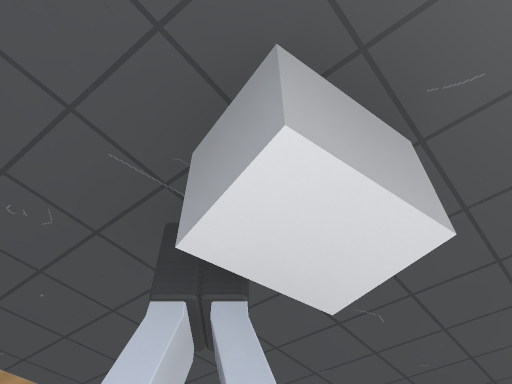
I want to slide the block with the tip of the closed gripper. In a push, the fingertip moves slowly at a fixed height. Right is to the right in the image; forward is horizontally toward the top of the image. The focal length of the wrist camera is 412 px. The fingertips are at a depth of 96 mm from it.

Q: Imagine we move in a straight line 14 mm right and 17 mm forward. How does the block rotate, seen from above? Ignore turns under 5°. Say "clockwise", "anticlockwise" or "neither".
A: neither
